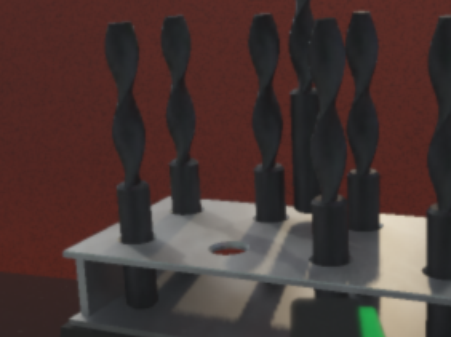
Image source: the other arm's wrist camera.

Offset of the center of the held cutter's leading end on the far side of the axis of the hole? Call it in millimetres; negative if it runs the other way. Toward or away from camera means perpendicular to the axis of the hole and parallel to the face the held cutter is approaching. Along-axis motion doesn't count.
27.3

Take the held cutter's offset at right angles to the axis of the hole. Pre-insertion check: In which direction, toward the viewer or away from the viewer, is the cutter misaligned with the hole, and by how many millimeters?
Away from the viewer, 27.3 mm

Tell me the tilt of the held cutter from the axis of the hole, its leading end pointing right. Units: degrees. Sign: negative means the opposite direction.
0.0

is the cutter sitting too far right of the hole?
yes

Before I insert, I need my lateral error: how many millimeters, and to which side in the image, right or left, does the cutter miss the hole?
26.5 mm, right
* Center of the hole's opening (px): (228, 248)
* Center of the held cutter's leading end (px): (309, 210)
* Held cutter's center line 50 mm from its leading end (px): (304, 63)
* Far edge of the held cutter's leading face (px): (308, 206)
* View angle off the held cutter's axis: 73.7 deg
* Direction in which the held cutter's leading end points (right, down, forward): [0.04, 0.97, 0.22]
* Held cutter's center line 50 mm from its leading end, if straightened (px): (305, 63)
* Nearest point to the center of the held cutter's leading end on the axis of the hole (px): (228, 238)
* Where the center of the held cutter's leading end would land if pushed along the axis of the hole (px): (309, 218)
